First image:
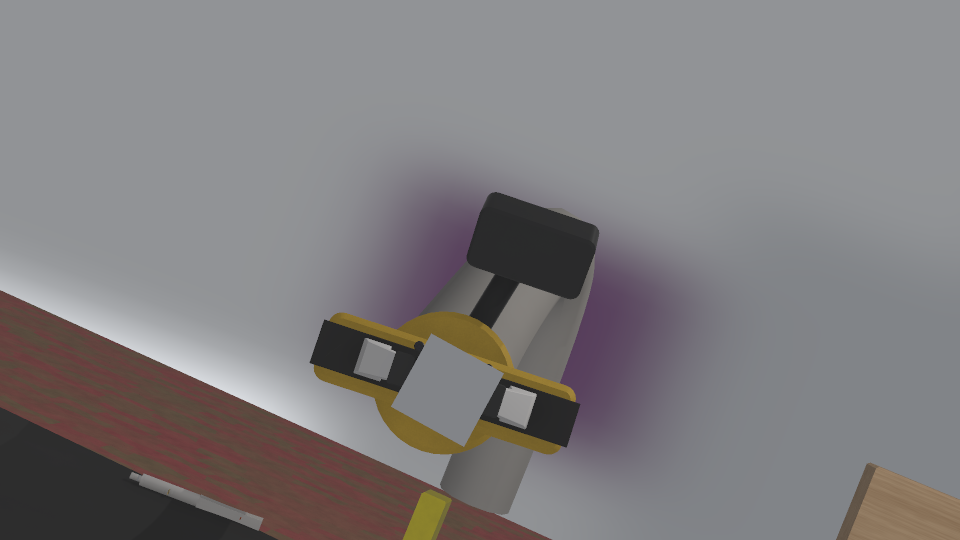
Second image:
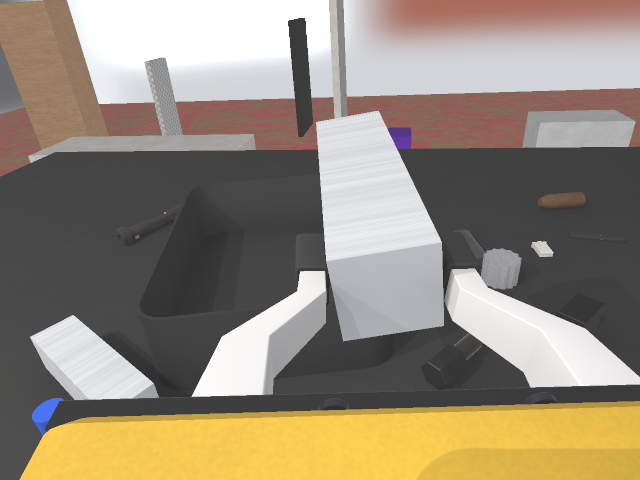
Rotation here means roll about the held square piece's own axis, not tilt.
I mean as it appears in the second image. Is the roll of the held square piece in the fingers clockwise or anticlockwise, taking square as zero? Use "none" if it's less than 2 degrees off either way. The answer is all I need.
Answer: anticlockwise

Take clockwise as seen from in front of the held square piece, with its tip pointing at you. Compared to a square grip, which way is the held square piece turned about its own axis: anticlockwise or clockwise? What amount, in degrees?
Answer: clockwise, 10.5 degrees

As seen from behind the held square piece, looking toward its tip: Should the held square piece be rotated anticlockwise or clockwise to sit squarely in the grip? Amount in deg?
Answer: clockwise, 10.5 degrees

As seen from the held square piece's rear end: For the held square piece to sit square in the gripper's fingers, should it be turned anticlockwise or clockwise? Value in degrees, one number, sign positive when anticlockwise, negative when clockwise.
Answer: -10.5

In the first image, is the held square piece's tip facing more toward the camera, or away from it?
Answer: toward
